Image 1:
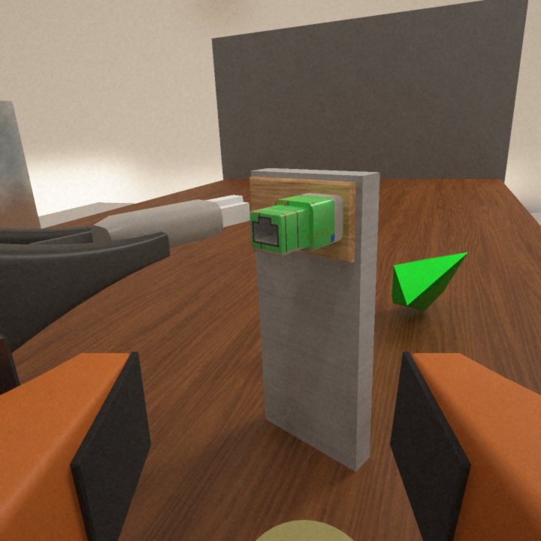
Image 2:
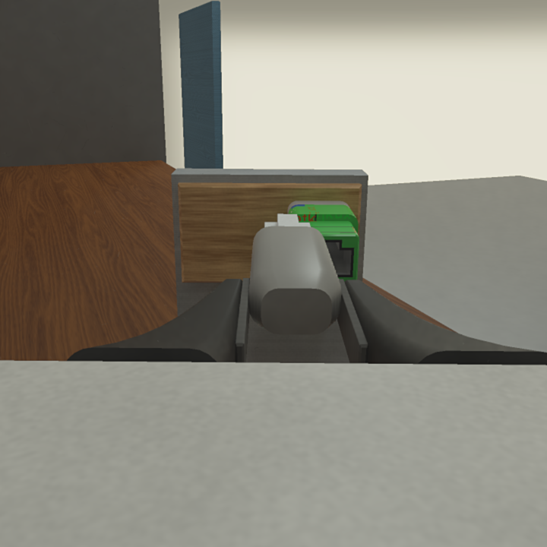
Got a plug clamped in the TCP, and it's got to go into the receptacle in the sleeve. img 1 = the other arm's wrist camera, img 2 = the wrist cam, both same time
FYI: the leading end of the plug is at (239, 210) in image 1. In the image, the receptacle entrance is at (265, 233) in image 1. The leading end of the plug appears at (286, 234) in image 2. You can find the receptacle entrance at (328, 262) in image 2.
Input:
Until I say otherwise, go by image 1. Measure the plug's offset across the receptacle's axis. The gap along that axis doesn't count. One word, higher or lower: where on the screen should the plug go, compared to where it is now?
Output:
lower
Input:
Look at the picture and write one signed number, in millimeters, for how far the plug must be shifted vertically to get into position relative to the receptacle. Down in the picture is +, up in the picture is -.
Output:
+11.0 mm
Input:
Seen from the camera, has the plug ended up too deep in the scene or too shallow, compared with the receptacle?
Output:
Too deep
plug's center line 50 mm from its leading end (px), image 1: (116, 237)
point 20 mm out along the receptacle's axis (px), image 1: (224, 245)
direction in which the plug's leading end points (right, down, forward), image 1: [0.69, -0.26, 0.68]
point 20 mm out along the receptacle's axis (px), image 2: (337, 287)
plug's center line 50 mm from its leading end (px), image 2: (295, 302)
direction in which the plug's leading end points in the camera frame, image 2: [-0.01, -0.31, 0.95]
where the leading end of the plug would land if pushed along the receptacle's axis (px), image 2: (286, 233)
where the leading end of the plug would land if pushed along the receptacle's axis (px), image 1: (242, 209)
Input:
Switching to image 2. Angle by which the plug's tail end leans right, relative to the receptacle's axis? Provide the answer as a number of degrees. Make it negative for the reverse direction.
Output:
0
